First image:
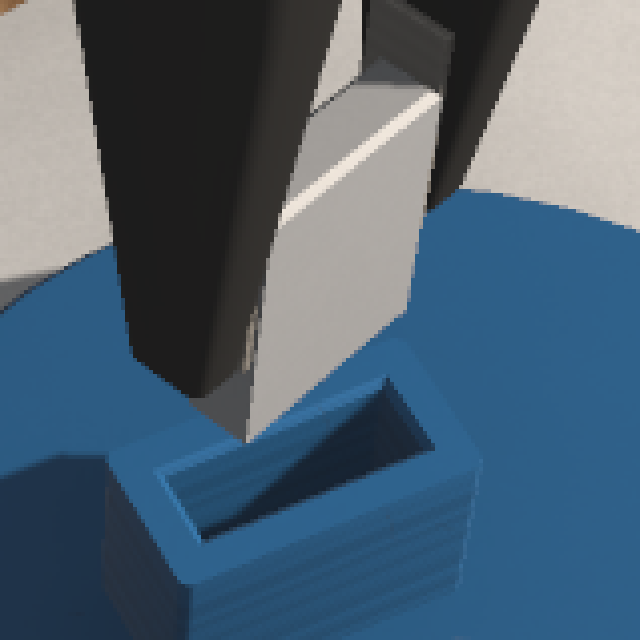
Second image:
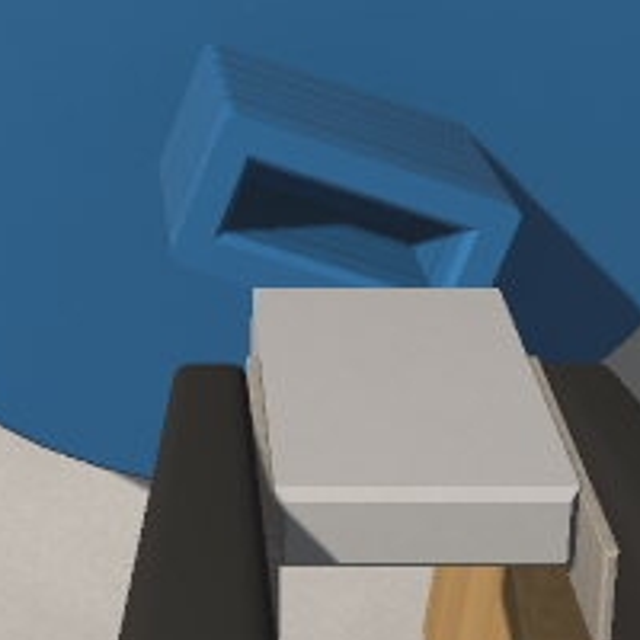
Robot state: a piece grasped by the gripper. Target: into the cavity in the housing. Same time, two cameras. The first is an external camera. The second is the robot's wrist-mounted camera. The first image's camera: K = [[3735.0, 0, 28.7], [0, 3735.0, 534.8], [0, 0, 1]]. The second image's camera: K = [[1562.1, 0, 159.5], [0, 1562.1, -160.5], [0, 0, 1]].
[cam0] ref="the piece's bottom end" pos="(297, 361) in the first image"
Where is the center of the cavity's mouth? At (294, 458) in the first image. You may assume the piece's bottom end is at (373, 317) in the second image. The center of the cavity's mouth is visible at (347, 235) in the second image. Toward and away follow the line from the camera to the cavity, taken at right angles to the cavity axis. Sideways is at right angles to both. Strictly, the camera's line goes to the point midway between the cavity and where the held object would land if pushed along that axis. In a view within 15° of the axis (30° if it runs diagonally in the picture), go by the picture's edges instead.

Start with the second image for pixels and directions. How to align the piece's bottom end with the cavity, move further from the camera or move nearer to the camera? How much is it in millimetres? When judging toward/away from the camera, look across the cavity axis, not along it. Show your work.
The second image: leading end at (373, 317), cavity at (347, 235)
The first image: leading end at (297, 361), cavity at (294, 458)
Let g be the gap along the axis, d the offset away from the second image's camera, and s the offset to the right in the second image
s ≈ -0.4 mm
In the second image it looks 6.4 mm out along the axis: 0.47 g + 0.88 d = 6.4
In the first image it looks -0.6 mm across the axis (right is positive): -0.97 d - 0.26 s = -0.6
Solving: g = 12.3 mm, d = 0.7 mm
So: 0.7 mm nearer
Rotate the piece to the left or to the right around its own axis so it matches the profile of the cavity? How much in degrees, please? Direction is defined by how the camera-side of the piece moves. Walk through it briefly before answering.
Across its leading end, its midline runs from (260, 317) to (486, 317)
Matched to the cavity, that would run from (268, 281) to (477, 352)
So it's rolled about 20° to the left
So: 20 degrees right
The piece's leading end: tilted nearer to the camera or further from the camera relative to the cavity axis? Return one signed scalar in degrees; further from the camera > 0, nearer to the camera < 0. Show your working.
If it were straight, the piece would be seen about 31° from end-on
It's seen about 31° from end-on
Its back end leans 31 - 31 = 0°
So: 0
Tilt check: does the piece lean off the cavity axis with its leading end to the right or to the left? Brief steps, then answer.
Leading end at (373, 317)
20 mm back along its center line: (414, 481)
If it were straight, that would be at (433, 474)
The difference has a component of 20.8 px to the left
At about 15.47 px/mm, that's 20.8 / 15.47 = 1.3 mm
Its back end leans asin(1.3 / 20) = 4° that way, so its leading end points to the right
So: right
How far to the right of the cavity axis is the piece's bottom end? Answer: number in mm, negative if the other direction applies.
-0.4
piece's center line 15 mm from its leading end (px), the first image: (315, 231)
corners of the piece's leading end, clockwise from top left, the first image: (201, 408), (350, 285), (392, 315), (243, 440)
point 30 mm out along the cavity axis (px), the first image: (321, 224)
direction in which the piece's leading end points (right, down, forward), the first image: [-0.03, 0.60, 0.80]
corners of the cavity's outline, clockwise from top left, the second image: (252, 165), (468, 235), (439, 303), (224, 235)
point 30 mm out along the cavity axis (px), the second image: (428, 443)
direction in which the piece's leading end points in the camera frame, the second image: [0.00, -0.23, 0.97]
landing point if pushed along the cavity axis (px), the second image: (345, 244)
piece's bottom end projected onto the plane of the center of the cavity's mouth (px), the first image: (287, 451)
